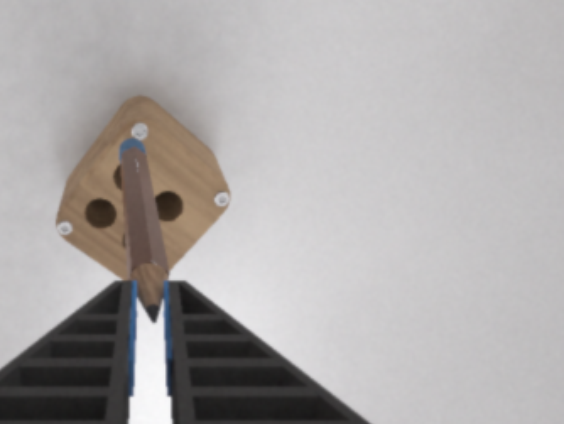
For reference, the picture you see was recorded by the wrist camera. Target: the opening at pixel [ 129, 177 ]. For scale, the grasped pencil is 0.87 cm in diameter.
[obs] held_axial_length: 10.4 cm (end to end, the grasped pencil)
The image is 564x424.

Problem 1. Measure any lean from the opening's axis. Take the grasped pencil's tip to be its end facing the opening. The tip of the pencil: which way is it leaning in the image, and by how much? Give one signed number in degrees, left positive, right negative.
2.0°
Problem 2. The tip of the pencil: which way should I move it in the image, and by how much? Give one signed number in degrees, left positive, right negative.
-2.0°
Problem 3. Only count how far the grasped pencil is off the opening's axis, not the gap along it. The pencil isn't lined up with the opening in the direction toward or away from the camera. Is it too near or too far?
Too near
